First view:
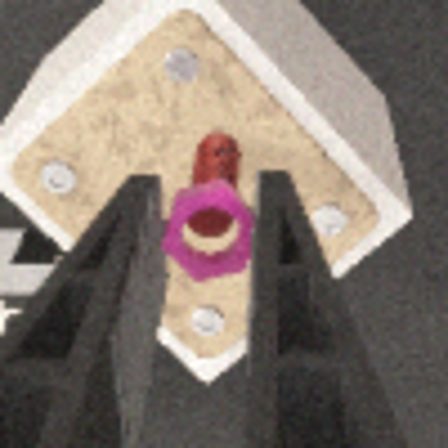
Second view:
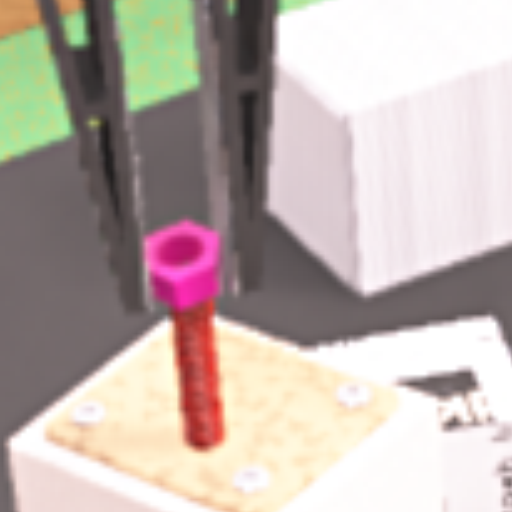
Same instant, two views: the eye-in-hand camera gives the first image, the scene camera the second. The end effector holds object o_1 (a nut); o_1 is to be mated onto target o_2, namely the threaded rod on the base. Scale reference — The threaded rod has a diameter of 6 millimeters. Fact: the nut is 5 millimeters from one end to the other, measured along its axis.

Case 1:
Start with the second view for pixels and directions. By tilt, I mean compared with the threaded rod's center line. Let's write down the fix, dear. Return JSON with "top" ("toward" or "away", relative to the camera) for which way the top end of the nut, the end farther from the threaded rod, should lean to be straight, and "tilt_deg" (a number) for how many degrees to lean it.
{"top": "away", "tilt_deg": 8.7}
